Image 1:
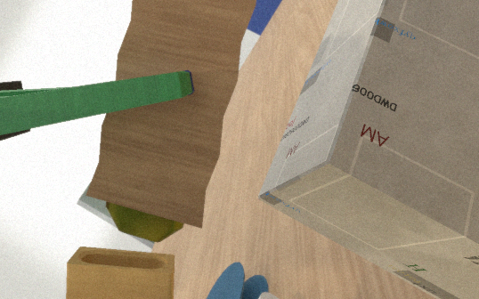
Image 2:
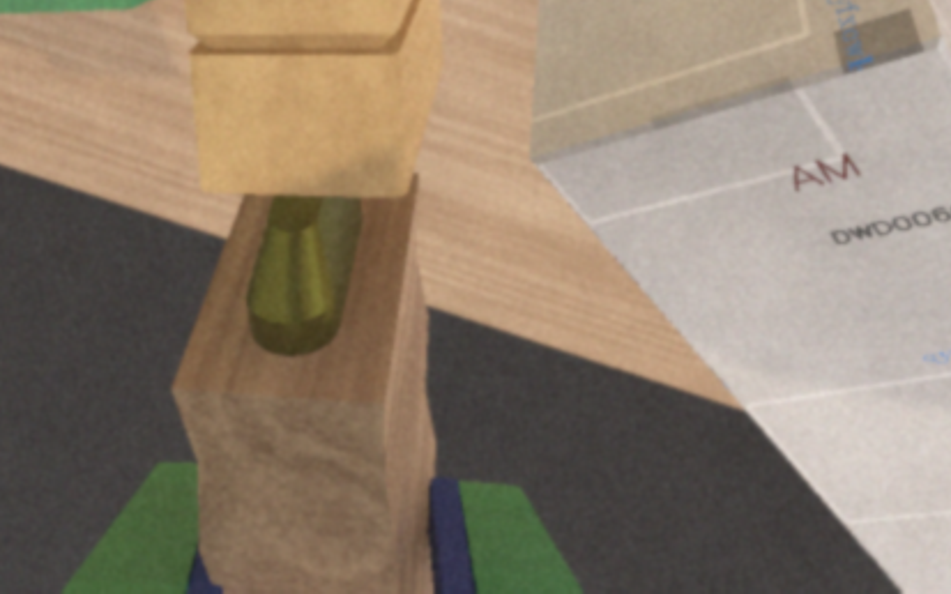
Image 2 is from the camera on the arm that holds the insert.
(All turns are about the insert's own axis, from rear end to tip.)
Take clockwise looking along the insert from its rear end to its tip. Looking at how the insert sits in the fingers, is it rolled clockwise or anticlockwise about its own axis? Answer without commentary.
Anticlockwise
